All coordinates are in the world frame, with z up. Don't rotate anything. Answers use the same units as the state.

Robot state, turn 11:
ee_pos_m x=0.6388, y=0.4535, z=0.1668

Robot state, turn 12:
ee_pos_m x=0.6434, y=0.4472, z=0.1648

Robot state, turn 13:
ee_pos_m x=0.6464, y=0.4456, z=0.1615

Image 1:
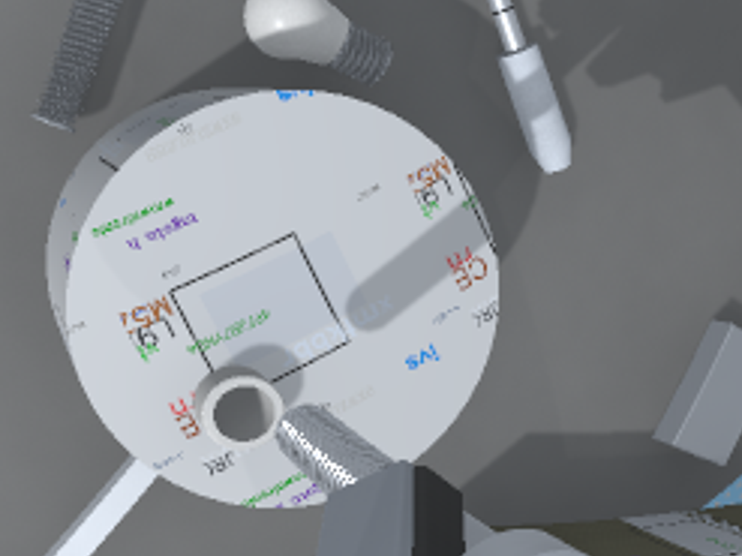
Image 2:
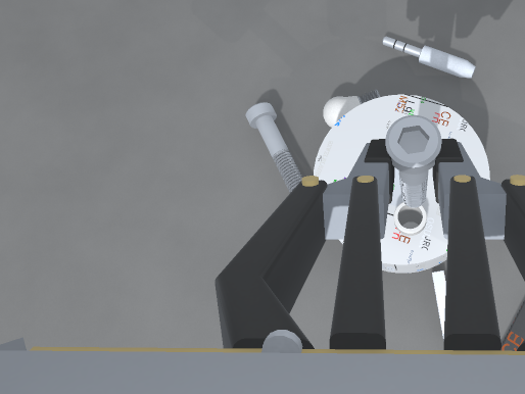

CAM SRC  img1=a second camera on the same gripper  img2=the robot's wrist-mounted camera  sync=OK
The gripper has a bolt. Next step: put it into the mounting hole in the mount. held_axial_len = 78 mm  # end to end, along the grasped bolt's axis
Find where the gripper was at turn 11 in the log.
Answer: x=0.6388, y=0.4535, z=0.1668

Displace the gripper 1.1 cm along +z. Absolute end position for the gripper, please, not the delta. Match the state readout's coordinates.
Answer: x=0.6464, y=0.4456, z=0.1725
